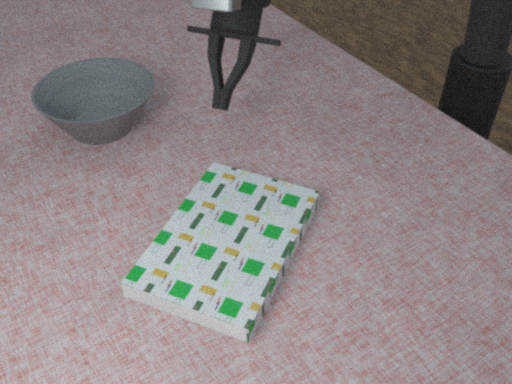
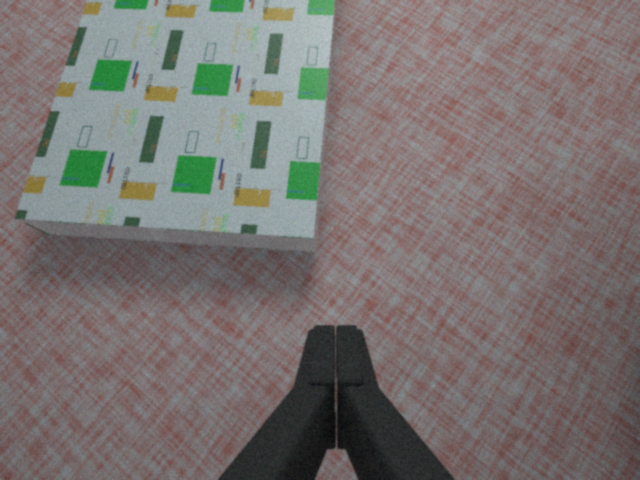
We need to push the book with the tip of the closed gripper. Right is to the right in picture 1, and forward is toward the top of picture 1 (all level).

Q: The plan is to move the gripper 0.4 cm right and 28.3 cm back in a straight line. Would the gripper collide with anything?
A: No.
